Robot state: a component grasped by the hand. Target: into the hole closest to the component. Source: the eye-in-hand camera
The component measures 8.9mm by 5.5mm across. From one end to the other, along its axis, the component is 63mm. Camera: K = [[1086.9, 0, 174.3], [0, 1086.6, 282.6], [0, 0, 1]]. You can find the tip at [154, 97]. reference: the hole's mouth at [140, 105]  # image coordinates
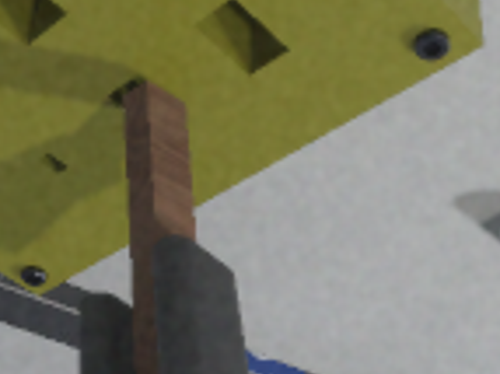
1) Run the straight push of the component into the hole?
Not yet. Tilt the component's tail end 11° left and 7° to the near side, pivoting on its tip. Move the component 2.1 mm left and 3.3 mm to the far side. Then slide it straight in.
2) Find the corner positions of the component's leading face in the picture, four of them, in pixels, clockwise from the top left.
[123, 94], [146, 77], [185, 101], [161, 116]
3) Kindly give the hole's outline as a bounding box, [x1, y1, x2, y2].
[108, 80, 172, 129]
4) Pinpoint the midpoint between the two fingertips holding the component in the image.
[155, 286]
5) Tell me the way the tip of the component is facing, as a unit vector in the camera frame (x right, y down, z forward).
[-0.06, -0.87, 0.48]
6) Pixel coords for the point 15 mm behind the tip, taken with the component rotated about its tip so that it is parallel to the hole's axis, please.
[142, 164]
